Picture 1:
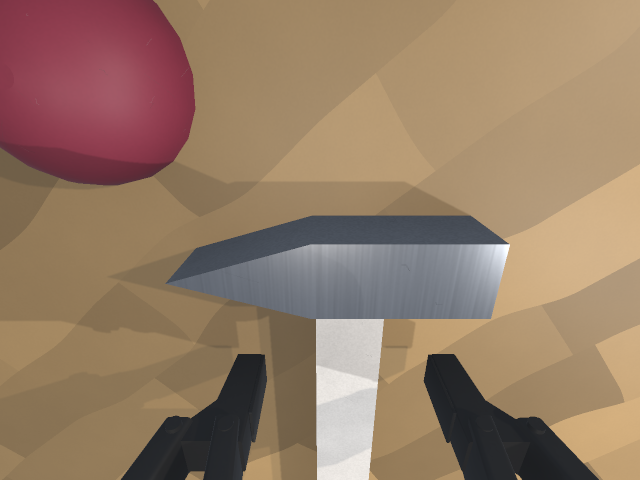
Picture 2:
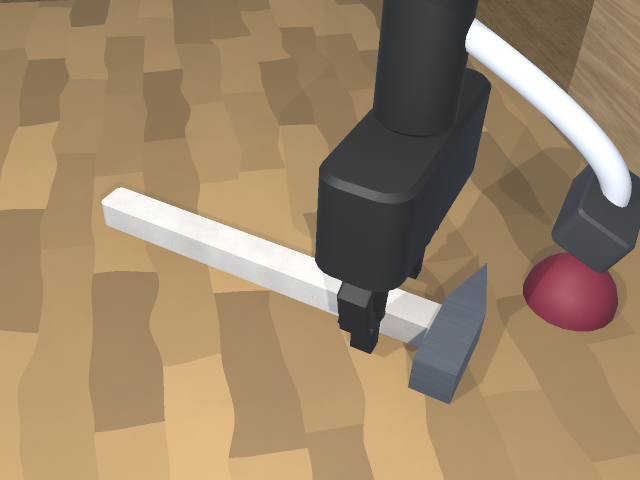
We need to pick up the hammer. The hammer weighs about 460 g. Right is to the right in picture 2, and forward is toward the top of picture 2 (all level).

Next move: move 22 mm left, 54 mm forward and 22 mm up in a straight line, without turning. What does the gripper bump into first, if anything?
Nothing
